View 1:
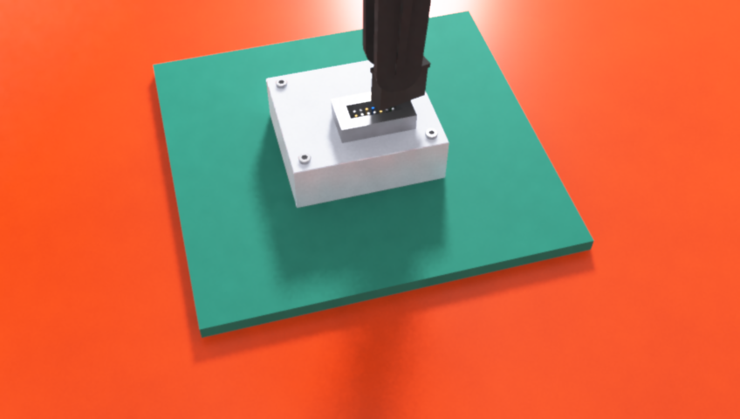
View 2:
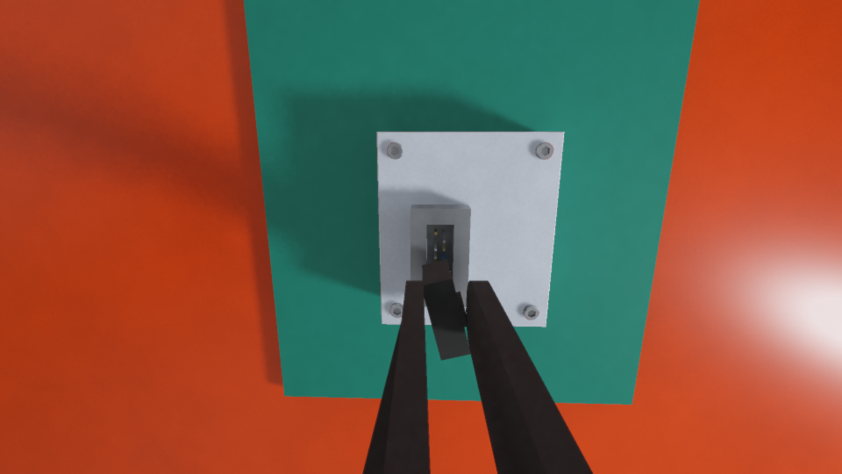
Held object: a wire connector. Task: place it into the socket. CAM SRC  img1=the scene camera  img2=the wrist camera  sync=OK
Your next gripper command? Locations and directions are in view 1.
Swing the wire connector's tail end 3° to the near side, pivoting on its leading end. Turn it 14° clockwise, as seen from its tail end. Move the wire connector 9.3 mm left and 3.8 mm to the near side. Then slide it straight in.
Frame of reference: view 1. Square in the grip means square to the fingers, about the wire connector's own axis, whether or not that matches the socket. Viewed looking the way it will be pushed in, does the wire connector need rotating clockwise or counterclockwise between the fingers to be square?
clockwise
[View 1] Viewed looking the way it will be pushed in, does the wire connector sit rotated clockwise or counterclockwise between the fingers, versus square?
counterclockwise
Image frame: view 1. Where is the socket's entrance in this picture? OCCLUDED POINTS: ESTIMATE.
(373, 107)
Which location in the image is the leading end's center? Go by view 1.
(397, 98)
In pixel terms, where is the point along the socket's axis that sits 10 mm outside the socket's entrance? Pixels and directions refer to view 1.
(374, 88)
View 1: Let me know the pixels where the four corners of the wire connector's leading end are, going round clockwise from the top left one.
(370, 100), (415, 84), (424, 95), (379, 111)
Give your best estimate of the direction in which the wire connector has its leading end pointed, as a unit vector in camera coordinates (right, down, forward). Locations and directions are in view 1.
[-0.04, 0.66, 0.75]
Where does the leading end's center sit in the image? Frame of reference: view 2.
(442, 293)
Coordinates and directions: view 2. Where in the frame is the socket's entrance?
(439, 259)
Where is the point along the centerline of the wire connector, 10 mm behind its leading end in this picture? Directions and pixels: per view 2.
(444, 309)
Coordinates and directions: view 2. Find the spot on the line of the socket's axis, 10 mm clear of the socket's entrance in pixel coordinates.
(440, 270)
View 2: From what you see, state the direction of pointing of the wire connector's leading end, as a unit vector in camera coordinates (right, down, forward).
[0.00, -0.28, 0.96]
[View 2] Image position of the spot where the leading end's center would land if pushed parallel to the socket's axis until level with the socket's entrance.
(442, 291)
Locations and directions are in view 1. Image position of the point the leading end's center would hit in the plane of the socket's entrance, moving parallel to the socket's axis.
(397, 101)
